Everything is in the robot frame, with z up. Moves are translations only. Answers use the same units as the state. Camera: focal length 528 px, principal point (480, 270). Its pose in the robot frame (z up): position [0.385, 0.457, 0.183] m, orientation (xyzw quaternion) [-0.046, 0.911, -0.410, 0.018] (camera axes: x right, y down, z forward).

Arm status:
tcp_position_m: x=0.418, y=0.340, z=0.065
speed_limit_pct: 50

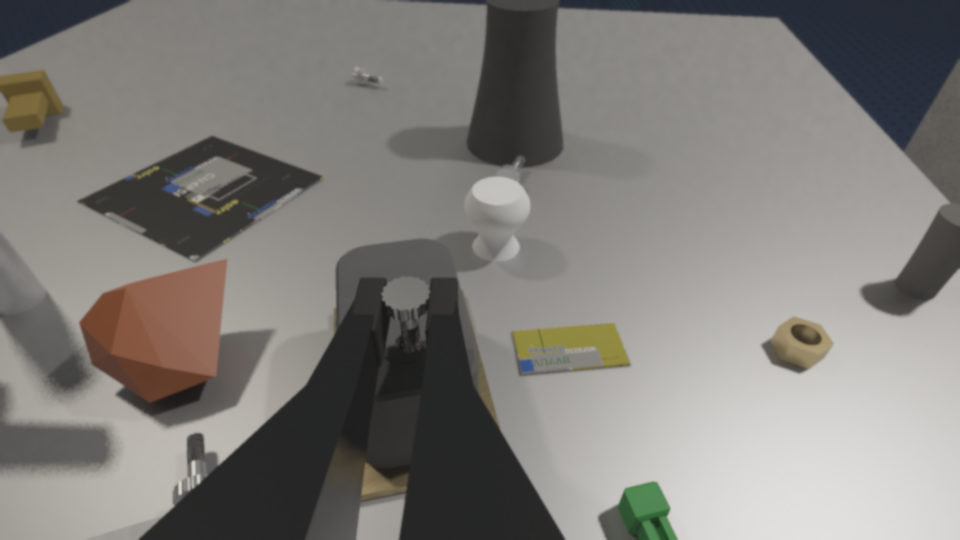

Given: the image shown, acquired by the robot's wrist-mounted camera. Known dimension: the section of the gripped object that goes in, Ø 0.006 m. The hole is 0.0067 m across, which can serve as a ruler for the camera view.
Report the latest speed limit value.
50%
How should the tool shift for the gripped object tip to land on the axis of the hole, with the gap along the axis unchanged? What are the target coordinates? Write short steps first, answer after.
Now at x=0.418, y=0.340, z=0.065
Move by x=0.003, y=-0.003, z=0.000
x: 0.418 + 0.003 = 0.421
y: 0.340 - 0.003 = 0.337
z: 0.065 + 0.000 = 0.065
So: x=0.421, y=0.337, z=0.065
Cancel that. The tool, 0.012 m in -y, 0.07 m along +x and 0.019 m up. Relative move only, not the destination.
x=0.070, y=-0.012, z=0.019
